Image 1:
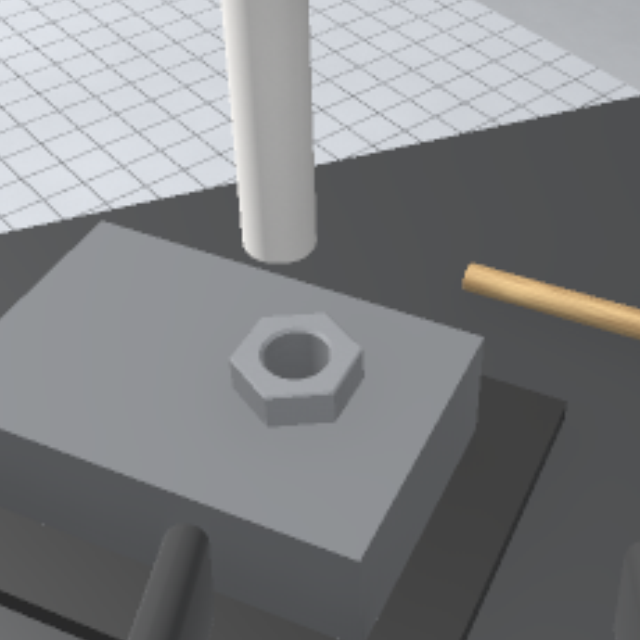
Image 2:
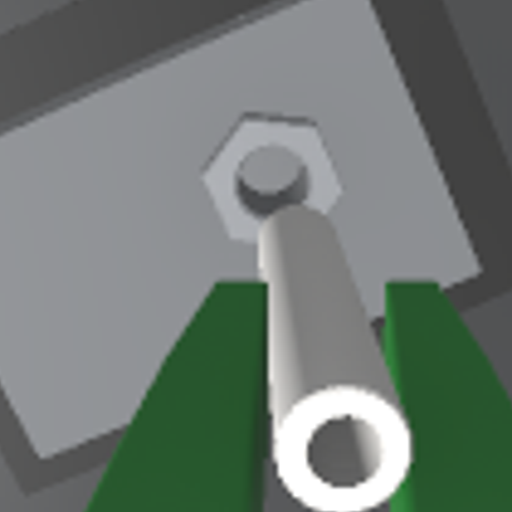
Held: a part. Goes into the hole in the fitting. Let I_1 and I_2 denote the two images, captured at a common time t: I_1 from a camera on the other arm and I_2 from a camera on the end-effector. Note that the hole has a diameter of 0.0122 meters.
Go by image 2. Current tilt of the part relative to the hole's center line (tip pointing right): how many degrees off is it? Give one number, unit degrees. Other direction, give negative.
0.9
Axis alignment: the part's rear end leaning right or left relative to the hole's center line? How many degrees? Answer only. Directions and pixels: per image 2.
left, 0.9°
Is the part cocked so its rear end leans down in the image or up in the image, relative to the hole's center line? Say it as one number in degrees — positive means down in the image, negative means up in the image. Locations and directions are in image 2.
-2.0
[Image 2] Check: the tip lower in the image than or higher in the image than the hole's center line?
lower
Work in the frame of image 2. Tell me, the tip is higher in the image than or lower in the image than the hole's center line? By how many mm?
lower, 3.1 mm
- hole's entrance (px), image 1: (296, 352)
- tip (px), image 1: (279, 240)
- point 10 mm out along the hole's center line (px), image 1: (293, 312)
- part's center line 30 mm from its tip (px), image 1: (269, 71)
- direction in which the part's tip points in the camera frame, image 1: [-0.05, 0.73, 0.68]
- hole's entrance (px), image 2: (274, 184)
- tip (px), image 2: (297, 244)
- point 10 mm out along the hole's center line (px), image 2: (276, 196)
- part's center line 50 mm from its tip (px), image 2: (319, 340)
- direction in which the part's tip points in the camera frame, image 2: [-0.07, -0.17, 0.98]
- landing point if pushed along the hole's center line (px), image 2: (287, 202)
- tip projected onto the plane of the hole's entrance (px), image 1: (290, 367)
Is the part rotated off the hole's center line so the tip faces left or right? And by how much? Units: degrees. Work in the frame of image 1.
left, 1.1°
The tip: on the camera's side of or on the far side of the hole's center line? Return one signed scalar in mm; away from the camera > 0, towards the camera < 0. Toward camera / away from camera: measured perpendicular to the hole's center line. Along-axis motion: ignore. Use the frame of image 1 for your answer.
-3.6
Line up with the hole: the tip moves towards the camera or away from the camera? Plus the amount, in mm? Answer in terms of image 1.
away, 3.6 mm
